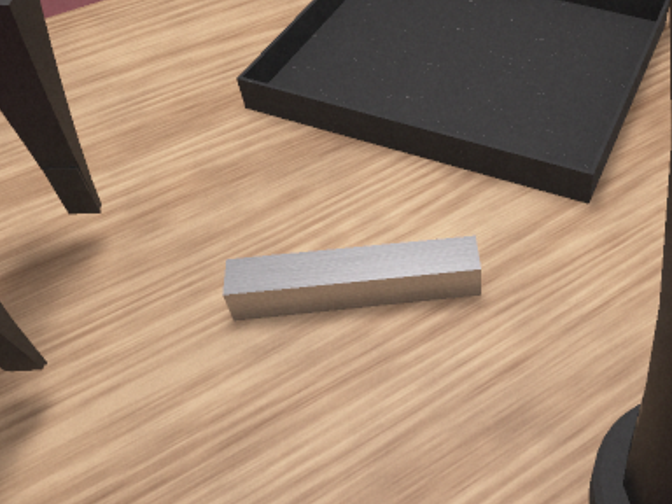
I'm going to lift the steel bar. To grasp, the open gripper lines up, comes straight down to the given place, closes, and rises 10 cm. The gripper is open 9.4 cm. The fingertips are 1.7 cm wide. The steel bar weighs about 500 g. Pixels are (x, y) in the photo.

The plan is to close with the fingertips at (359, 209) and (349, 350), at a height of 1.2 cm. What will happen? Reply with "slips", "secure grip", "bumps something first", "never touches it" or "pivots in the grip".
secure grip
